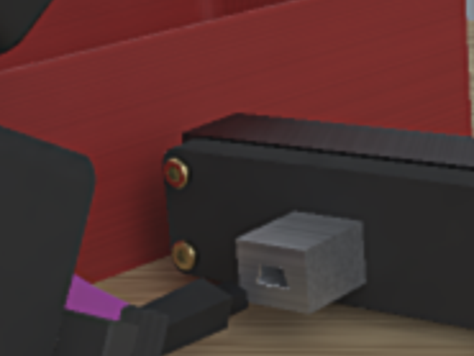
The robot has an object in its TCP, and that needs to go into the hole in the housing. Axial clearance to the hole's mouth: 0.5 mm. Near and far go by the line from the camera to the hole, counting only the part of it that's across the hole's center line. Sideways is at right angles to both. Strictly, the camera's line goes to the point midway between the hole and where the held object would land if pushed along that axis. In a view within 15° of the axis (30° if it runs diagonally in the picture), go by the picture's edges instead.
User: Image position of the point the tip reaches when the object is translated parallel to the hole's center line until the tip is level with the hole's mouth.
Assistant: (239, 291)
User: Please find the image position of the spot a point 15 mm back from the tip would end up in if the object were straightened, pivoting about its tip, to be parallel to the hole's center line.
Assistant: (191, 316)
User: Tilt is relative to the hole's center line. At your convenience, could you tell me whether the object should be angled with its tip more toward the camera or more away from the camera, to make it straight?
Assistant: Away
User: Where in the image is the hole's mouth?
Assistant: (272, 276)
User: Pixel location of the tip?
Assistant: (237, 292)
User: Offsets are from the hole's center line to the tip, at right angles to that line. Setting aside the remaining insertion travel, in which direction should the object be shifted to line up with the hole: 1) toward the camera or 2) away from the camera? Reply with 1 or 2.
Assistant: 1
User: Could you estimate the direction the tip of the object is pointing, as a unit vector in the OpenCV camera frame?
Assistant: [0.68, -0.23, 0.69]
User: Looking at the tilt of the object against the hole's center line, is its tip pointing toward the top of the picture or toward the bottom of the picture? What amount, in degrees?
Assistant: down, 2°
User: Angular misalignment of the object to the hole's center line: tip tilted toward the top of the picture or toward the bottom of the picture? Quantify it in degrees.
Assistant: down, 2°
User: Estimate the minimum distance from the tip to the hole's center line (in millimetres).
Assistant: 10.4 mm
